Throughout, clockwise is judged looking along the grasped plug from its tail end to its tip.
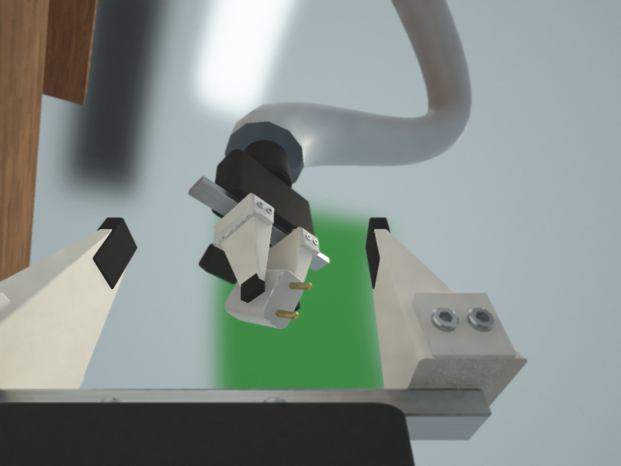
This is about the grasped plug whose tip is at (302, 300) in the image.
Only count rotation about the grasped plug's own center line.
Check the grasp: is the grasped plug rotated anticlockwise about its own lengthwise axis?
yes
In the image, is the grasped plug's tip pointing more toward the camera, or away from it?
toward
